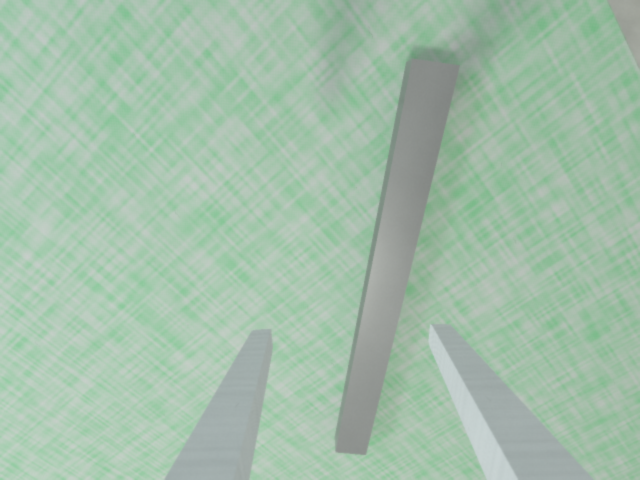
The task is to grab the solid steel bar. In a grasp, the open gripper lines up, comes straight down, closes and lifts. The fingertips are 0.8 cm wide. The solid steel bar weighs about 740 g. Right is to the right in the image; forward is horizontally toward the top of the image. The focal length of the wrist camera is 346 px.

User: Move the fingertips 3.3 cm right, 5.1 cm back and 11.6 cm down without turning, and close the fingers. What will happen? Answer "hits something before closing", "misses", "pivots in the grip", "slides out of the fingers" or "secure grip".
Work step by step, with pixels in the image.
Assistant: Open fingertips: (347, 292) and (418, 290)
Their height above the table: 0.5 cm
Way in: clear.
The fingers overlap it by 0.9 cm from their tips.
Width at the pads: 2.5 cm
Once gripped, the pads press on it about 10° from head-on.
Weight: about 740 g
Center of mass: (382, 295), 0.2 cm horizontally from the middle of where it's gripped
The pads can hold that.
Answer: secure grip

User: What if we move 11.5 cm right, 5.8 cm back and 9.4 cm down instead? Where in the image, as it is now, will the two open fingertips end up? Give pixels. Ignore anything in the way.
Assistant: (484, 321) and (561, 319)

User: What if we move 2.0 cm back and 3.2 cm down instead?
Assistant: (284, 329) and (400, 326)
